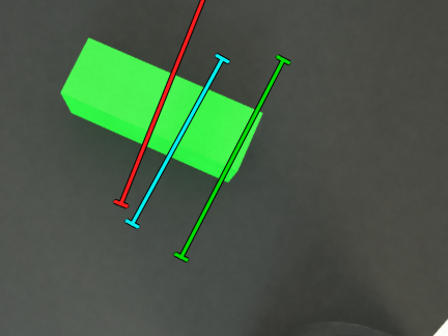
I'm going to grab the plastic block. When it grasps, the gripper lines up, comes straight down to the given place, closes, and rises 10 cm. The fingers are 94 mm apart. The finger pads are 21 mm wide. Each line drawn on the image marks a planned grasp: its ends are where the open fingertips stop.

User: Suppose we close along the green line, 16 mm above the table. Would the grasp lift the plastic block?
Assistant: Yes.
